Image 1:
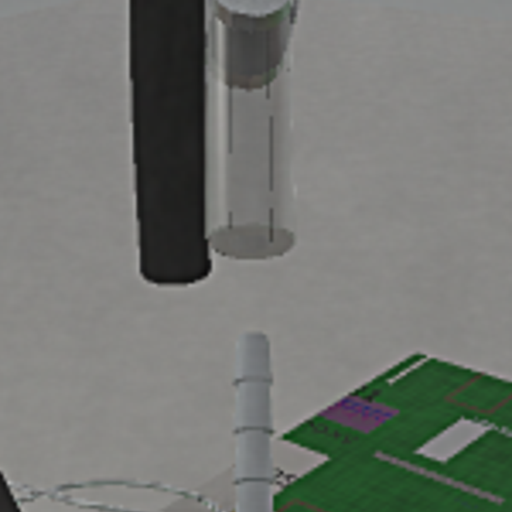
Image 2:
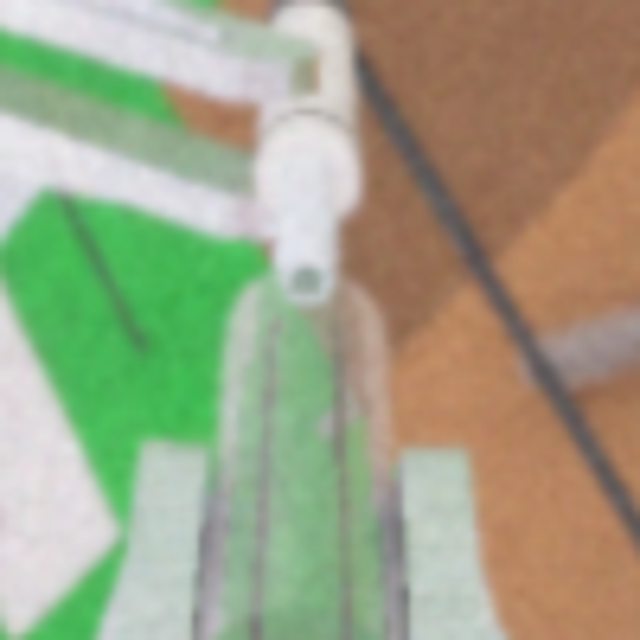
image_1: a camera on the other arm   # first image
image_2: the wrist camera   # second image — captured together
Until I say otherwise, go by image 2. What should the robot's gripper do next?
It's lined up and straight, so slide it straight on.
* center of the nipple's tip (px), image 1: [252, 337]
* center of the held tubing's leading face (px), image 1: [251, 243]
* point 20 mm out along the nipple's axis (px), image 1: [250, 172]
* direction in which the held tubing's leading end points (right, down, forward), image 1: [0.00, 0.92, -0.38]
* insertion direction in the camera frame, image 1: [0.00, 0.92, -0.38]
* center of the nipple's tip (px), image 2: [306, 280]
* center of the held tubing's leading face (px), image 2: [305, 340]
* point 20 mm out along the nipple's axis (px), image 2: [304, 394]
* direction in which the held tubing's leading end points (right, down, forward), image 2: [0.02, -0.12, 0.99]
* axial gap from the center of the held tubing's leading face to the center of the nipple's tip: 11 mm
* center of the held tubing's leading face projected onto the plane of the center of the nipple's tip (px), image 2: [306, 280]
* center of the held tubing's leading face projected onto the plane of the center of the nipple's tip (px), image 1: [252, 337]
